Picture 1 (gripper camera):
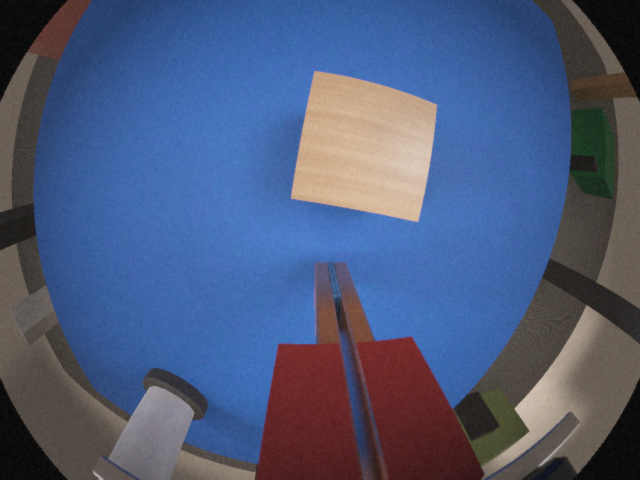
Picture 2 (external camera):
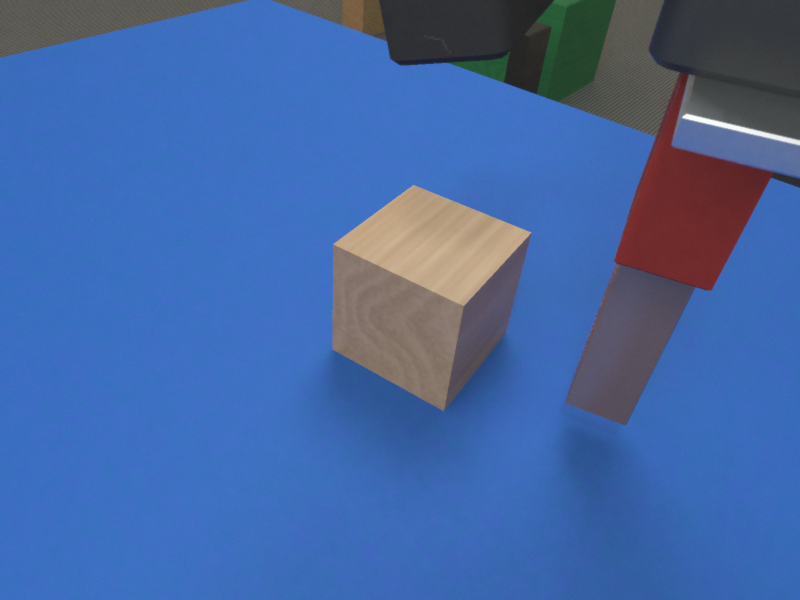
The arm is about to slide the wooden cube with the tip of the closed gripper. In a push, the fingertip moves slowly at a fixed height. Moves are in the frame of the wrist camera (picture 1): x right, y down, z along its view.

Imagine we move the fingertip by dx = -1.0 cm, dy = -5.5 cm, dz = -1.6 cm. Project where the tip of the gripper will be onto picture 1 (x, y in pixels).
(312, 180)

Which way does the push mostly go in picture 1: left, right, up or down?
up

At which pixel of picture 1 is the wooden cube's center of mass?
(357, 152)

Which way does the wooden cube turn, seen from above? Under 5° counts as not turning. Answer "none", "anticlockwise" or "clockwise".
clockwise

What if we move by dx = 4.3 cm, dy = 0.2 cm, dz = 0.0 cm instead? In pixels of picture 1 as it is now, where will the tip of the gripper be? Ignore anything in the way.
(397, 279)

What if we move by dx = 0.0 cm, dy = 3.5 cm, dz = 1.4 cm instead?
(328, 323)

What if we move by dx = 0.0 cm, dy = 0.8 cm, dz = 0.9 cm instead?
(329, 288)
